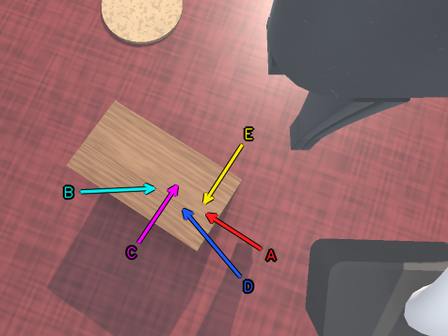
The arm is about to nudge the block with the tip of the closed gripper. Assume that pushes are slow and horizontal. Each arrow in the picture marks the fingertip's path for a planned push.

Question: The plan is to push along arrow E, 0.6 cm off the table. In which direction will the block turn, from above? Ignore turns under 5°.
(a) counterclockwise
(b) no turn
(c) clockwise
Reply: c
